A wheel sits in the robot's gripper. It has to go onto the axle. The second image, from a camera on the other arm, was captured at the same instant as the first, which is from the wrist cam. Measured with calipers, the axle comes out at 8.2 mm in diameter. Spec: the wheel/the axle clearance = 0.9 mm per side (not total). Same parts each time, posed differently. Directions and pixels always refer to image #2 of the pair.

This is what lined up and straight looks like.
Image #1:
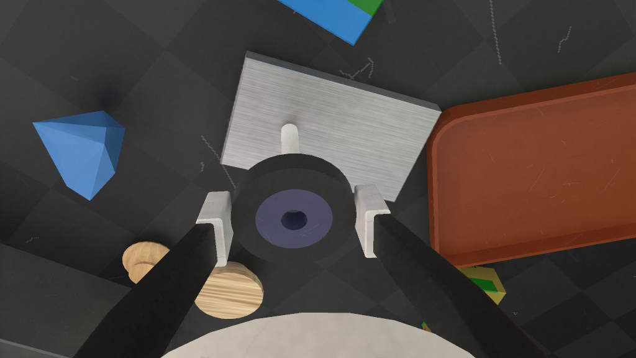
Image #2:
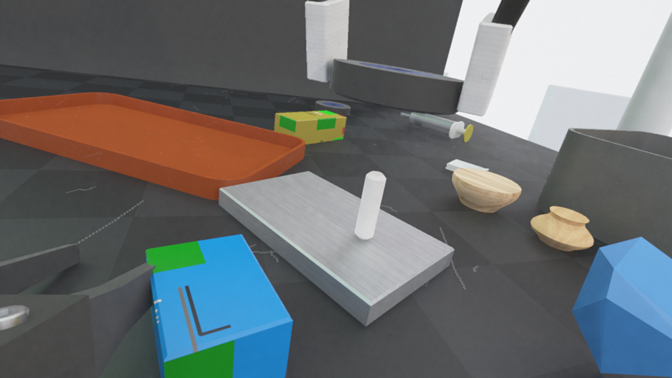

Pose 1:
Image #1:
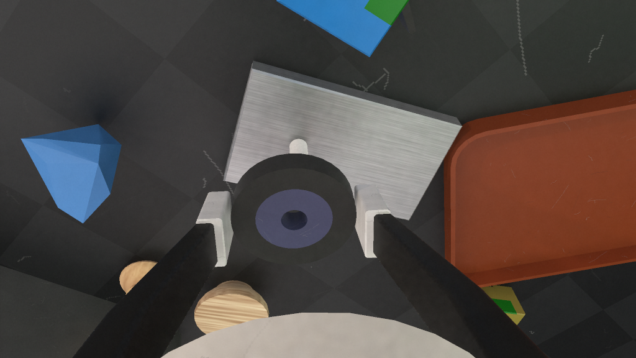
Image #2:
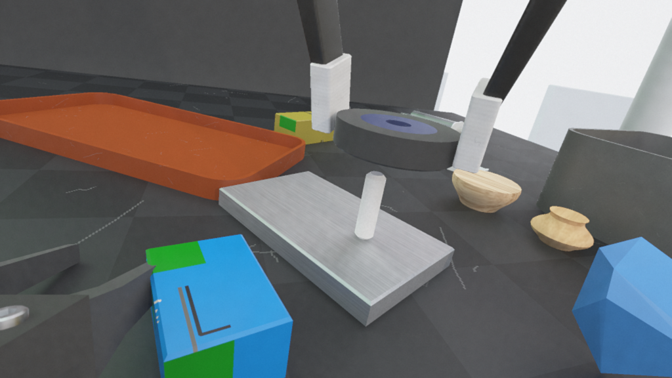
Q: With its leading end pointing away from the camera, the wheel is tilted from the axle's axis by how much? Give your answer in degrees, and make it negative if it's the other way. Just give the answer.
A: 0.1
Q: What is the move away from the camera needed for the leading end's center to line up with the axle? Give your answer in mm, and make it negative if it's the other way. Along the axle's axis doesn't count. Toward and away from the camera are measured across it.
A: -1
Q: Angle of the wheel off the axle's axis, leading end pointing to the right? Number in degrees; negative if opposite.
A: 0.3
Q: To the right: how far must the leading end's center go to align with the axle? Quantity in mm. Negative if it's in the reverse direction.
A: -4
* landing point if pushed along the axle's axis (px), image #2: (386, 174)

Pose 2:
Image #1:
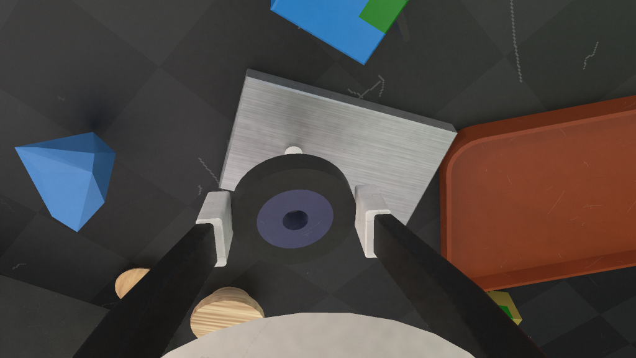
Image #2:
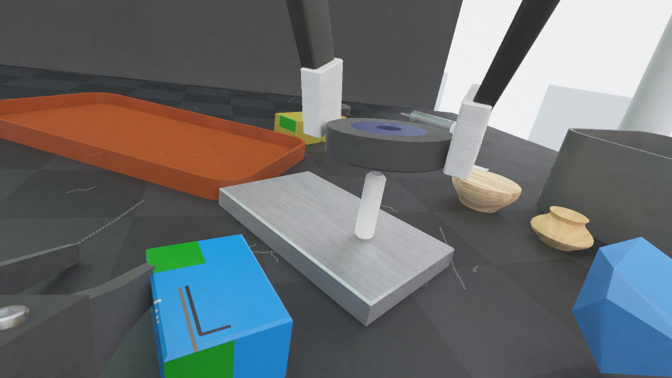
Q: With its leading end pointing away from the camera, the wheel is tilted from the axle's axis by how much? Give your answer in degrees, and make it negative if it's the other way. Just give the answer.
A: -2.4
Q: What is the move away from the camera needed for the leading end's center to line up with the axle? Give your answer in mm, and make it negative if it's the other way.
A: 1
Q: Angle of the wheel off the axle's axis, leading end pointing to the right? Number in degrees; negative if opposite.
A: 5.2
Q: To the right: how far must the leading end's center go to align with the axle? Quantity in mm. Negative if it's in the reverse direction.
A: -2
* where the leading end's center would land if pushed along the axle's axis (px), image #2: (381, 175)

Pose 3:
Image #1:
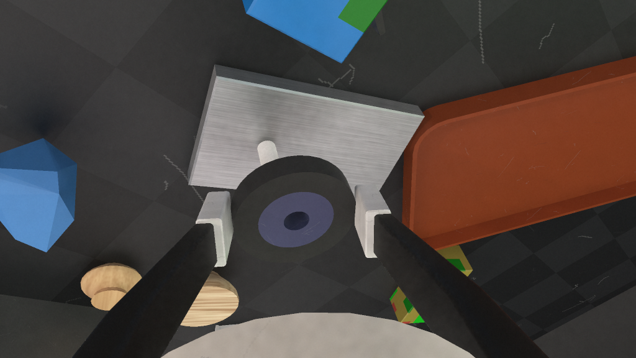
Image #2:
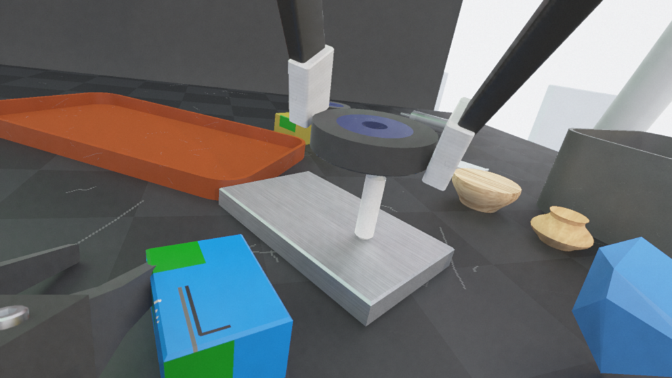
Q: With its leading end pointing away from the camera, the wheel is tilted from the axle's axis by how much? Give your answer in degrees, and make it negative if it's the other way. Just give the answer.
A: 3.9
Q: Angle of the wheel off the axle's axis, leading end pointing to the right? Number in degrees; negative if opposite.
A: 1.3
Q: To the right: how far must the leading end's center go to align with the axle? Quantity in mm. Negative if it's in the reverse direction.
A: 4
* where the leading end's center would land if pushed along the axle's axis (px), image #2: (366, 171)

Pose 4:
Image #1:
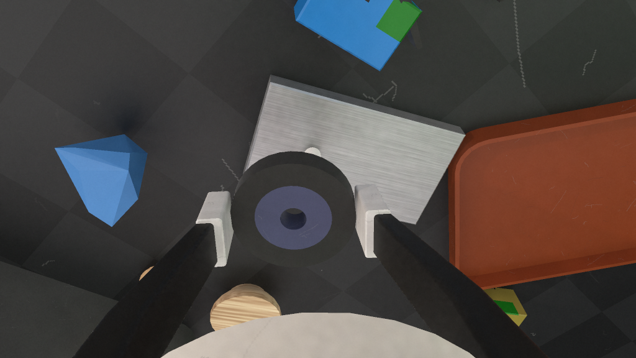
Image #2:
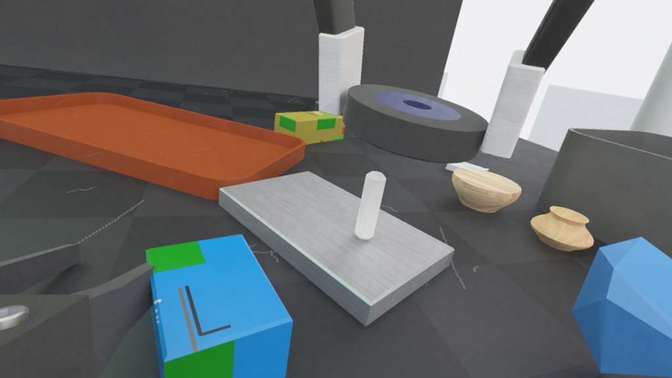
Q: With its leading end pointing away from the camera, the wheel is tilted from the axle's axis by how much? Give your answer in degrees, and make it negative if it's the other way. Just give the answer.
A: 5.1
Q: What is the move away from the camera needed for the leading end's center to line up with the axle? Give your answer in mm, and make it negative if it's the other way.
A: 9
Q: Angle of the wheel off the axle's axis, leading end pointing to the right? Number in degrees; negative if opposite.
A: -3.3
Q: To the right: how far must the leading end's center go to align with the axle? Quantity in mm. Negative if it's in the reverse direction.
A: -8
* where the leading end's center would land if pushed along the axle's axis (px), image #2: (395, 185)
